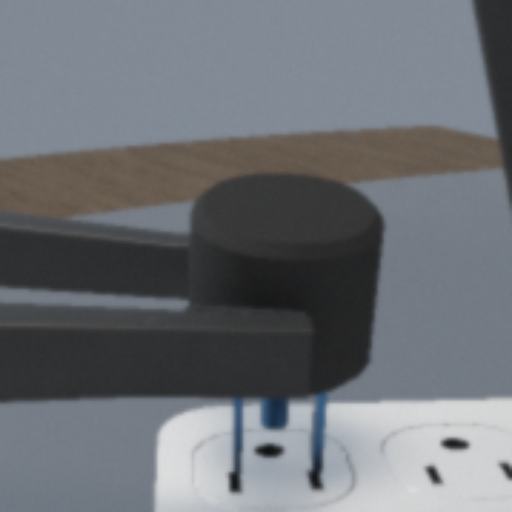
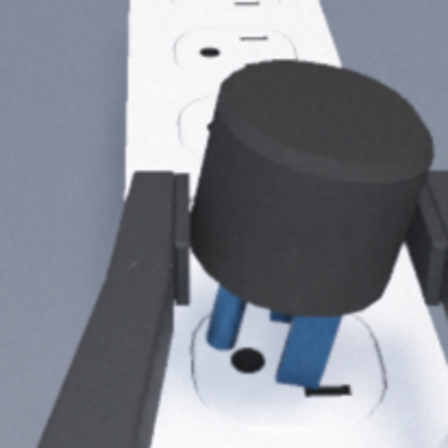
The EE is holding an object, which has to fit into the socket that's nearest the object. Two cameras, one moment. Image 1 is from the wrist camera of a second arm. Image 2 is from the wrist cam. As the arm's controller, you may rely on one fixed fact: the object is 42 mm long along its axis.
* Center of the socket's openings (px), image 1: (272, 466)
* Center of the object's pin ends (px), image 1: (275, 445)
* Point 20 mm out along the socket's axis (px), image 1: (273, 349)
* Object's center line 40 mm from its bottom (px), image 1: (287, 219)
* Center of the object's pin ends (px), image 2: (258, 347)
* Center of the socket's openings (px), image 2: (286, 359)
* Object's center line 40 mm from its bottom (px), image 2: (324, 121)
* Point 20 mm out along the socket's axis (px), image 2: (293, 254)
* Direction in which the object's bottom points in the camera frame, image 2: [-0.19, 0.87, 0.45]
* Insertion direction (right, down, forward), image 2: [0.00, 0.88, 0.48]
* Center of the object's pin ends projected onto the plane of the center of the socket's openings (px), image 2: (258, 355)
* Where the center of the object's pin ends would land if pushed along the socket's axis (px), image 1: (275, 454)

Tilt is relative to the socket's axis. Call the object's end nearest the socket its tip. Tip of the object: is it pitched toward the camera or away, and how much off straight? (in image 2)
Toward, 2°

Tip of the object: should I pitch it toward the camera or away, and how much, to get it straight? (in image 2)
Away, 2°

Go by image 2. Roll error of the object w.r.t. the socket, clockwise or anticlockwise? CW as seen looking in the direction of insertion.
Clockwise

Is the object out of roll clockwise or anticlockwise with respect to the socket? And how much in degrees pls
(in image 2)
Clockwise, 3°

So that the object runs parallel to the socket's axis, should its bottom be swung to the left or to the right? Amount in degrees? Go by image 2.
Right, 10°

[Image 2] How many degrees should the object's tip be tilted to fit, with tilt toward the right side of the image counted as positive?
10°

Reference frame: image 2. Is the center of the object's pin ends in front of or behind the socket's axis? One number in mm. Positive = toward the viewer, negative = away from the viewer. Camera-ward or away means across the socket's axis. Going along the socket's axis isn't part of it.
-0.2

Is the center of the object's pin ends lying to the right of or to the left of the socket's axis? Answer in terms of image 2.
Left

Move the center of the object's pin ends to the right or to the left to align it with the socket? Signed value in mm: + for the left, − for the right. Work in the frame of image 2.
-4.3
